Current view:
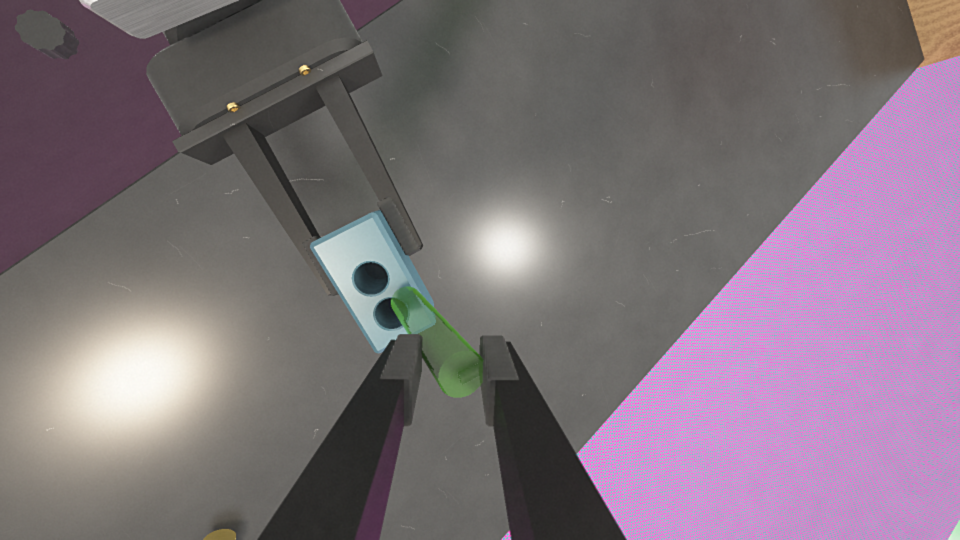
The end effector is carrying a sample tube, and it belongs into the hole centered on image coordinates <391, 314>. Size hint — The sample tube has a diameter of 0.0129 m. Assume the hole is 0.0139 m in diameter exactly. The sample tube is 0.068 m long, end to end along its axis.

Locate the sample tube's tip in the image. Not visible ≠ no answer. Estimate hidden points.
(406,300)
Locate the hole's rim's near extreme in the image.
(394,298)
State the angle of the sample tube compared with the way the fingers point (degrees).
19°
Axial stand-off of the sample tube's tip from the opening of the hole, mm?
3.3 mm
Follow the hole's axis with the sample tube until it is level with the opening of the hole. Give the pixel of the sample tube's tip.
(406,298)
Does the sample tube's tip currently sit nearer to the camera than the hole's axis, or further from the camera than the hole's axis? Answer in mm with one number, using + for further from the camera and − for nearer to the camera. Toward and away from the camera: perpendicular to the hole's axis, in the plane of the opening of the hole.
-7.8
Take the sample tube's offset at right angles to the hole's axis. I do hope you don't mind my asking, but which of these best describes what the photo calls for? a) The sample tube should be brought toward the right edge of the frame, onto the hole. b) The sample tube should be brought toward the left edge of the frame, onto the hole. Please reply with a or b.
b
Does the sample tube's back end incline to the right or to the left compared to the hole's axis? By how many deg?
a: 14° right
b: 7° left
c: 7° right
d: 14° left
a
